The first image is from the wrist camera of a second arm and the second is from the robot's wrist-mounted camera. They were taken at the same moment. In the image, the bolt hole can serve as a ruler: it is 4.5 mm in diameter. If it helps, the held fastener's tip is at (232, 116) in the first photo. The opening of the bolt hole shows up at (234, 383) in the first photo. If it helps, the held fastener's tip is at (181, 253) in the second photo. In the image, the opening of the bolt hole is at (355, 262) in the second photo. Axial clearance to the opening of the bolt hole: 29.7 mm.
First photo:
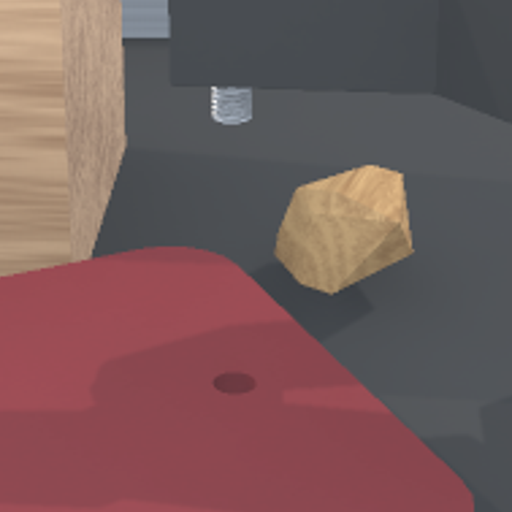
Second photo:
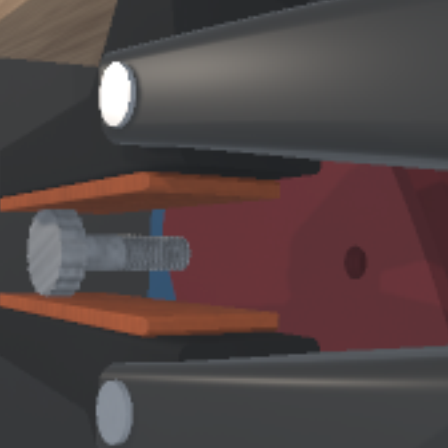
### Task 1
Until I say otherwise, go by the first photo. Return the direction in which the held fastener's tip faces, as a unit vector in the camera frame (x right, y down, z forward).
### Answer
[0.07, 0.92, 0.39]
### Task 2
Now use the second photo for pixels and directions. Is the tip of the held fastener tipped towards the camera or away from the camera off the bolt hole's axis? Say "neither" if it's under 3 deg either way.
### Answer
neither
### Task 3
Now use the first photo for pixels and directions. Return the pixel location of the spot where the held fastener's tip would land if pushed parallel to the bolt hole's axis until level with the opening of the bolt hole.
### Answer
(233, 378)
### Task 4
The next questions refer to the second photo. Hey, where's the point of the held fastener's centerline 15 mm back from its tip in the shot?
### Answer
(67, 252)
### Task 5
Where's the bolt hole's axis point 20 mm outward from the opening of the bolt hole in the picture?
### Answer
(246, 261)
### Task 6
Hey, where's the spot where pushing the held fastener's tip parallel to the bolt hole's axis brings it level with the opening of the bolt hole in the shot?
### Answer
(354, 256)
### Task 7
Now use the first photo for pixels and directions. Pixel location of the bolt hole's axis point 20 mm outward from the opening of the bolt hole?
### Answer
(233, 209)
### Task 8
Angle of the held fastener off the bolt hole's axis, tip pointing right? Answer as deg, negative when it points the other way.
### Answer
0
